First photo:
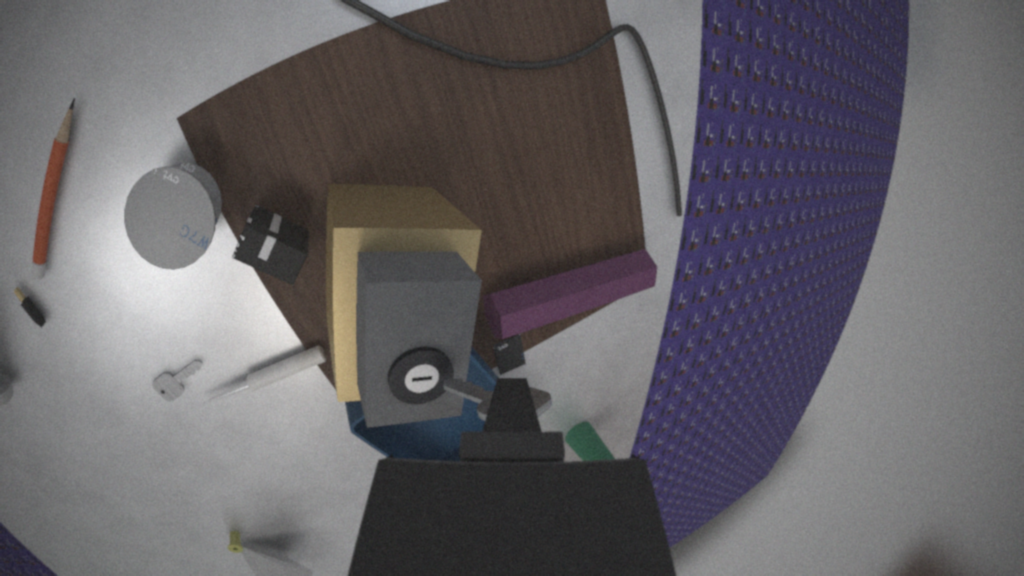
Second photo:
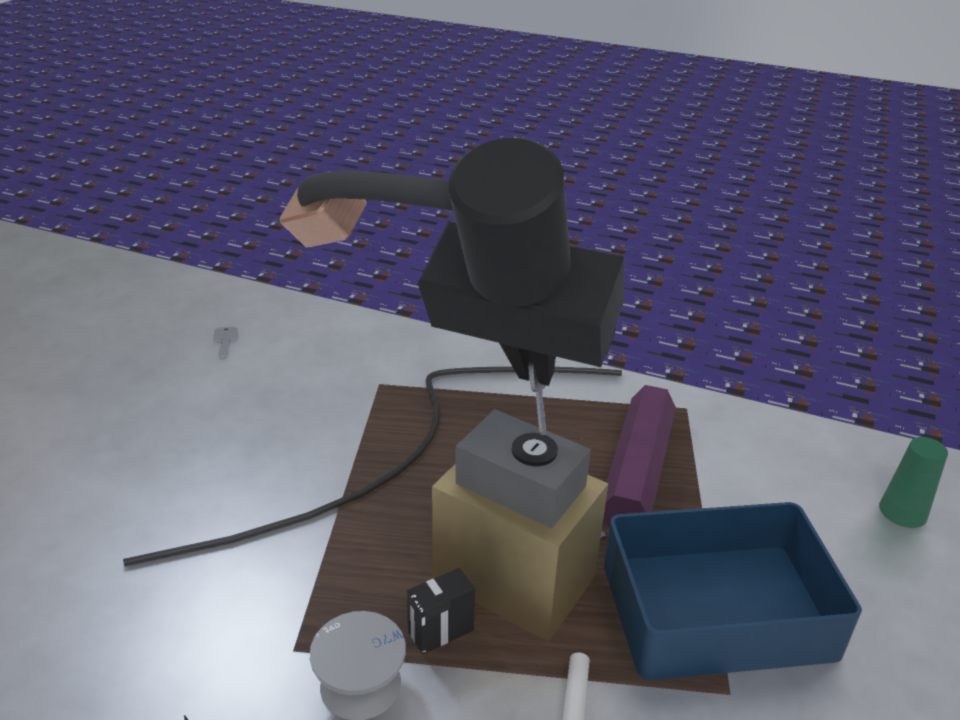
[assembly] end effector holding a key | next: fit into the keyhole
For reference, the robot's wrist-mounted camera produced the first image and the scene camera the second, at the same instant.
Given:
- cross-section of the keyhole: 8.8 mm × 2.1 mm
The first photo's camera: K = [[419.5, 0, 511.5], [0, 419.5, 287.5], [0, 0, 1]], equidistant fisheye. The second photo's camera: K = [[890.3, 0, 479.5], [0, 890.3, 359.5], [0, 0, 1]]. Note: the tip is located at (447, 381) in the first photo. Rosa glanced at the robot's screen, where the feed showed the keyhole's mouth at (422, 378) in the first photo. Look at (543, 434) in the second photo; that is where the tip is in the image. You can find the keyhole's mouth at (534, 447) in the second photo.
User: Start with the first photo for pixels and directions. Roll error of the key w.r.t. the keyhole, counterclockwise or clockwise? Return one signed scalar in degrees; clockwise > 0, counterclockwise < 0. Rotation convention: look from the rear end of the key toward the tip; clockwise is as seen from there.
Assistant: -11

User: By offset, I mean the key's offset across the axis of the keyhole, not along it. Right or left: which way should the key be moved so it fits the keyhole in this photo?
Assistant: left

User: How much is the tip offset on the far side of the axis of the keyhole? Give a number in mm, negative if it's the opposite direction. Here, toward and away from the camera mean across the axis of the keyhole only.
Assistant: 4.3

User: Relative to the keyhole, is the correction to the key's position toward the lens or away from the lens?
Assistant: Toward the lens

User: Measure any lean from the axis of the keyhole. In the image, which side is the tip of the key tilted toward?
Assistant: Left

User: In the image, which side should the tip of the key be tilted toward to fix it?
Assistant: Right

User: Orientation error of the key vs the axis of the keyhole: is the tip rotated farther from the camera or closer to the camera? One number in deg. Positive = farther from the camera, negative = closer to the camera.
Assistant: 12

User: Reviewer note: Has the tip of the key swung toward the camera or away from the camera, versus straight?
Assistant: The tip has swung 12° away from the camera.
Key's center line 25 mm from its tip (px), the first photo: (487, 396)
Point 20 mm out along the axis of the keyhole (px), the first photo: (435, 410)
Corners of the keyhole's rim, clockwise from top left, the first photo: (411, 377), (432, 375), (431, 379), (411, 381)
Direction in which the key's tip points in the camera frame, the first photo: [-0.71, -0.06, 0.70]
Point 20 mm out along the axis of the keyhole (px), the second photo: (536, 421)
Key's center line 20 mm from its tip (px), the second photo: (540, 402)
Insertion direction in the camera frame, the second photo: [-0.03, 0.82, 0.57]
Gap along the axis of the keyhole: 3.3 mm
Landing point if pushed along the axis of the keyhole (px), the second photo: (543, 438)
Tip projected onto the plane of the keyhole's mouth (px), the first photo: (444, 376)

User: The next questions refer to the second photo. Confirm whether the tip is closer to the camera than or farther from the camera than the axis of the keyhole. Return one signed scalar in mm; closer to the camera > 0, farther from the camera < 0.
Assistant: -8.9

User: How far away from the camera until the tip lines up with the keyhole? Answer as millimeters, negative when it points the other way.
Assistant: -8.9

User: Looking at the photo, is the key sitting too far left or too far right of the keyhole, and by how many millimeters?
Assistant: Too far right, 4.7 mm
